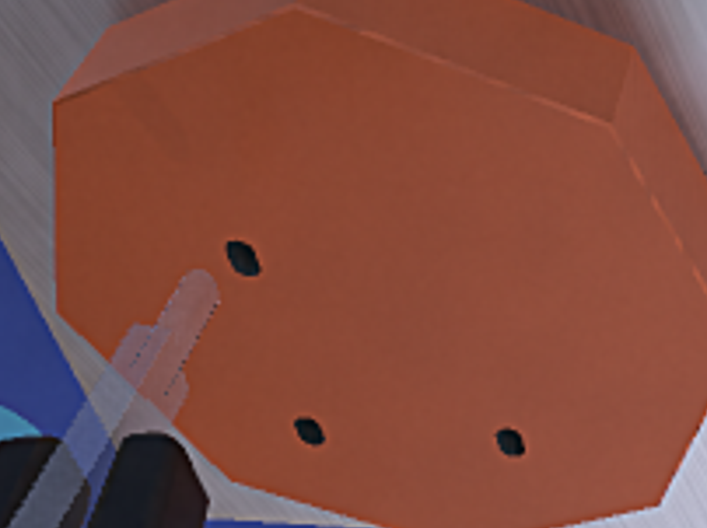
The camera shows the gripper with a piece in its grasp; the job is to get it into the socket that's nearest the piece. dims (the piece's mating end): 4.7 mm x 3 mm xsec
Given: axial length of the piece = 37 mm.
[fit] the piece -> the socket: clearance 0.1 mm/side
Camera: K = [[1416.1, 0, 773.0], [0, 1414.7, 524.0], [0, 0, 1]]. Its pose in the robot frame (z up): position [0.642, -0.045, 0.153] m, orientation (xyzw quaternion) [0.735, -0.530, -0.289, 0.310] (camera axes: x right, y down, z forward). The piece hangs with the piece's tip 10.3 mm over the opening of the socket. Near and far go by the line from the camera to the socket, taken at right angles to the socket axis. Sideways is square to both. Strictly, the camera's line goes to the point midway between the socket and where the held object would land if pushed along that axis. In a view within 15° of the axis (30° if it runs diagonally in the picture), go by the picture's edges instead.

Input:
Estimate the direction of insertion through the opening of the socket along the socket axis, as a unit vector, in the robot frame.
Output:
[0.00, 0.00, -1.00]
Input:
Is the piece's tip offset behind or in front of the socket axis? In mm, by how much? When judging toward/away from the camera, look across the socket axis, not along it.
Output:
4.6 mm in front
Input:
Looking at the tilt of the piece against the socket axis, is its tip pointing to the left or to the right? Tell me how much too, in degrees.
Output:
1° right
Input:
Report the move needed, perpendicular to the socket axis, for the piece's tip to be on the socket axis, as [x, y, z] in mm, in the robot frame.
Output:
[-5.0, -0.4, 0.0]
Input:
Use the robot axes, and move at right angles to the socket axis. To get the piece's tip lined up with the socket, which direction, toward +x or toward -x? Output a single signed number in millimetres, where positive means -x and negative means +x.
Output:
+5.0
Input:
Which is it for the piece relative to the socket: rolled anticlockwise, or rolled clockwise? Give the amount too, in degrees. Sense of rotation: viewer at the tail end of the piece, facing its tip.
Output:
8° clockwise
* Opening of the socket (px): (243, 258)
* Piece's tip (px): (203, 286)
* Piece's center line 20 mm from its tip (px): (120, 429)
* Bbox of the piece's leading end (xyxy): [186, 267, 220, 304]
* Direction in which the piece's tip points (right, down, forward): [0.12, -0.76, 0.64]
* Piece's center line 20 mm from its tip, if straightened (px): (125, 430)
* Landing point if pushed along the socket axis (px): (238, 222)
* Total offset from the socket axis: 5.0 mm
